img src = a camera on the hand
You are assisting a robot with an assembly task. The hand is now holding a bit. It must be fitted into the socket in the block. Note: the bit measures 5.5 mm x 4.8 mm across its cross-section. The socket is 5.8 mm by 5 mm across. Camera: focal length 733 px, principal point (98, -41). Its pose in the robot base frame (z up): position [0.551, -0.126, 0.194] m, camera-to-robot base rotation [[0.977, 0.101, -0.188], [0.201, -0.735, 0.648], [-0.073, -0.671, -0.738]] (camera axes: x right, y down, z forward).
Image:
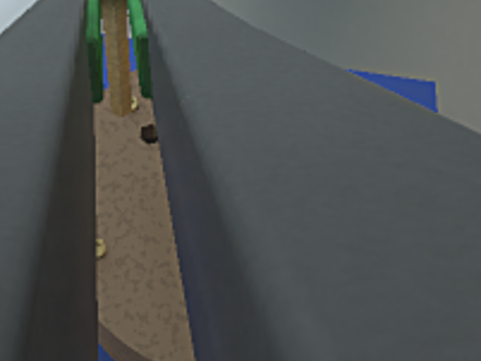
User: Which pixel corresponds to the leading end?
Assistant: (121, 107)
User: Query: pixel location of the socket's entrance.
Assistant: (150, 134)
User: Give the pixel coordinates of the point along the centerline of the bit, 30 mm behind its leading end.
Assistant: (115, 33)
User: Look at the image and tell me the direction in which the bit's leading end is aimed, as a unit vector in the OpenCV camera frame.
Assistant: [0.06, 0.64, 0.76]
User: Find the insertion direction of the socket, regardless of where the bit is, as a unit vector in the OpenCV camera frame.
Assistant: [0.07, 0.67, 0.74]
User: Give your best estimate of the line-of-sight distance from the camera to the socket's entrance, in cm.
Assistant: 18.0 cm
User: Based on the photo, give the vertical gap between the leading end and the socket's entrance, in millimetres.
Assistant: 11.1 mm
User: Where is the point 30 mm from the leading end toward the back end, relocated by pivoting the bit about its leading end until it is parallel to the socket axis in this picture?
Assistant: (113, 28)
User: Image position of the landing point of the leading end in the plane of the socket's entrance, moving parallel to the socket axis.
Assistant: (123, 131)
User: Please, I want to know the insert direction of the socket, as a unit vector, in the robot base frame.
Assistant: [0.00, 0.00, -1.00]
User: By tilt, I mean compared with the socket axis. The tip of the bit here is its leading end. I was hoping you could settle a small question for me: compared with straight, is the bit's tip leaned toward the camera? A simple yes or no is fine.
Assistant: No
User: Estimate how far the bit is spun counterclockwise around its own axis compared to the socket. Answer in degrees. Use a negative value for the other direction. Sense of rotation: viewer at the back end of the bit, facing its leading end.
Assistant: 16
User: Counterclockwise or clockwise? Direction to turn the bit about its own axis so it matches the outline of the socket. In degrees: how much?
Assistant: Clockwise, 16°
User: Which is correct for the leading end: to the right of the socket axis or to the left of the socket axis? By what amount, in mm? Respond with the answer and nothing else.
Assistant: Left, 6.3 mm
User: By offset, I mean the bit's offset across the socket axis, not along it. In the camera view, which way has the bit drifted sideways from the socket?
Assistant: To the left
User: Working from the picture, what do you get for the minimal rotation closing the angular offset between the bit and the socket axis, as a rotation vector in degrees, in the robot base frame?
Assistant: [-2, -1, 0]
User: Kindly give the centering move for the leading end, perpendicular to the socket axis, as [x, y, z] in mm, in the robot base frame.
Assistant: [6.4, 0.4, 0.0]
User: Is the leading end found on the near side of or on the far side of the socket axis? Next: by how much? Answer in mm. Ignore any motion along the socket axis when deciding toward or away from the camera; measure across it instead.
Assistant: Far side, 1.0 mm
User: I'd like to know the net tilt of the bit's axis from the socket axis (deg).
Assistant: 2°
